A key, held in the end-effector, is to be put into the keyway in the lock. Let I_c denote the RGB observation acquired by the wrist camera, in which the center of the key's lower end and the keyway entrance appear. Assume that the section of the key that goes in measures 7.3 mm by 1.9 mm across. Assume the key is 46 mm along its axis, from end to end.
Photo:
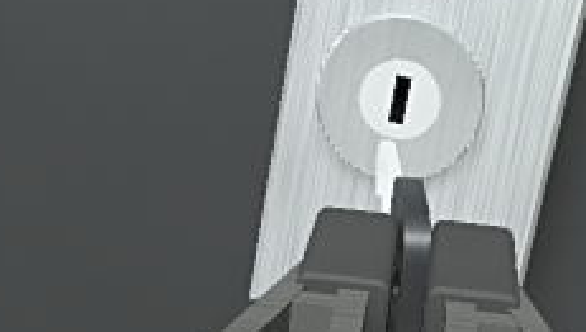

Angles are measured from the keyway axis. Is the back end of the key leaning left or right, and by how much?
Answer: Right, 7°
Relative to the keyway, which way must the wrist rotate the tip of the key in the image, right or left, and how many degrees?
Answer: Right, 7 degrees
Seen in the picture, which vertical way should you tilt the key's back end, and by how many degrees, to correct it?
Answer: Up, 4°
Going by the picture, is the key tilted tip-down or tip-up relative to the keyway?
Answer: tip-up
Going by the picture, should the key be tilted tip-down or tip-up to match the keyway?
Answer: tip-down
